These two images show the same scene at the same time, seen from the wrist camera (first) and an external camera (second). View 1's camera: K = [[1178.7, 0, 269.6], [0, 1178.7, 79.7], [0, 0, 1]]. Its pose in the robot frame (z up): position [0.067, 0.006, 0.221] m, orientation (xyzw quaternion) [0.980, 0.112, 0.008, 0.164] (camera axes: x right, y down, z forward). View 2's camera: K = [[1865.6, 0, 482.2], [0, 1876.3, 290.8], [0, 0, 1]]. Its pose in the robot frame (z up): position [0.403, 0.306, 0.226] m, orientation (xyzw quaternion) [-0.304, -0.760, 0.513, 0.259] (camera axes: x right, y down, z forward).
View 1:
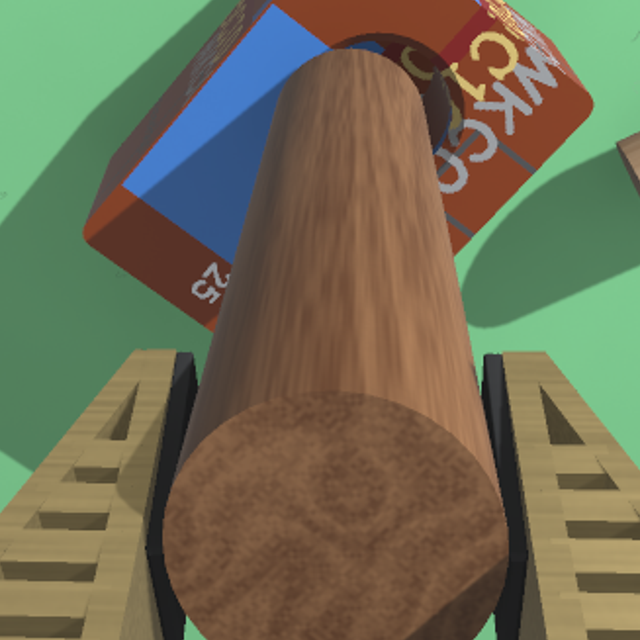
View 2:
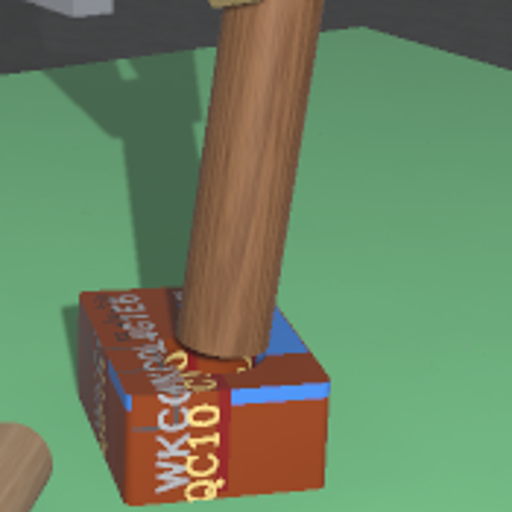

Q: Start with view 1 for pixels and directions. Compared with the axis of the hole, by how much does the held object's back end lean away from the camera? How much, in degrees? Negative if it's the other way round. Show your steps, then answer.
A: If it were straight, the held object would be seen about 21° from end-on
It's seen about 16° from end-on
Its back end leans 21 - 16 = 5° towards the camera, so its tip points away from the camera
Final answer: -5
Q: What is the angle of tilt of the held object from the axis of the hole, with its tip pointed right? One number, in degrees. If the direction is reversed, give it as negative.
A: 2
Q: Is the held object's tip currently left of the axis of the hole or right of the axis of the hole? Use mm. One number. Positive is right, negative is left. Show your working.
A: Tip at (349, 121), hole at (377, 116)
Gap along the axis ≈ 2.4 mm
Pushed straight in, it lands at (348, 116)
Its miss has a component of 28.4 px left
Scale that way ≈ 5.84 px/mm
Offset = 28.4 / 5.84 = 4.9 mm
Final answer: -4.9
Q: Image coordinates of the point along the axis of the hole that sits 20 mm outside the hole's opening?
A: (385, 161)
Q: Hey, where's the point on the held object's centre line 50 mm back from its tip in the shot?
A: (345, 226)
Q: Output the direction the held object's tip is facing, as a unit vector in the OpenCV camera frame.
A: [0.08, -0.23, 0.97]
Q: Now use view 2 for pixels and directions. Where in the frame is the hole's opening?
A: (211, 352)
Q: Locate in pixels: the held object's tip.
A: (222, 338)
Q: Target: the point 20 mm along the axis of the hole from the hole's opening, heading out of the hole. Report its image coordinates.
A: (214, 283)
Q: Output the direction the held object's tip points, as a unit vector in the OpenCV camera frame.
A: [-0.19, 0.92, 0.33]
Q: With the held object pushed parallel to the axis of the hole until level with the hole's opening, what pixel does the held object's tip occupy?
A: (222, 347)
